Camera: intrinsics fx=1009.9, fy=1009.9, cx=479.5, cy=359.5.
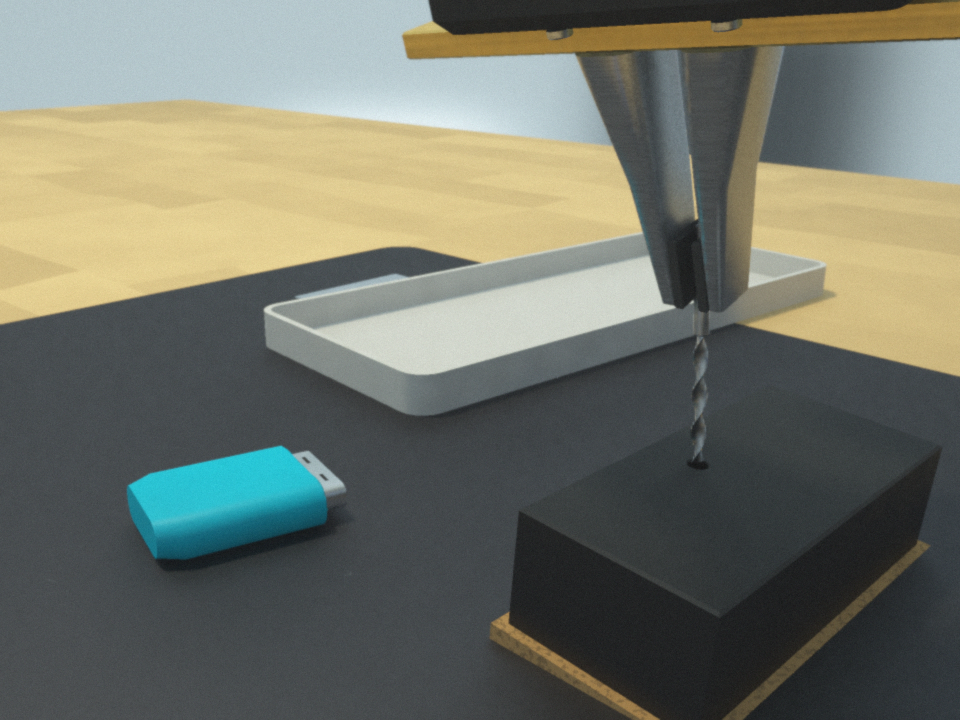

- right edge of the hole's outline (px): (708, 466)
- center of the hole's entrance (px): (697, 464)

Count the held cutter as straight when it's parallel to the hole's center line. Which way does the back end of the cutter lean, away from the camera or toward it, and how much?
Away from the camera, 4 degrees.
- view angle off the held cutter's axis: 68 degrees

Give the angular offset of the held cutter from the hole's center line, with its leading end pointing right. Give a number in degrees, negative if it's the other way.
7

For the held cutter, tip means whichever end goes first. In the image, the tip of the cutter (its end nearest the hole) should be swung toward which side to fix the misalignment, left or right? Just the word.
left
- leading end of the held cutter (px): (697, 460)

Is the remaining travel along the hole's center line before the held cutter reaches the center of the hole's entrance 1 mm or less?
yes
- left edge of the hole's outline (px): (687, 462)
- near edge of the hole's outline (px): (697, 468)
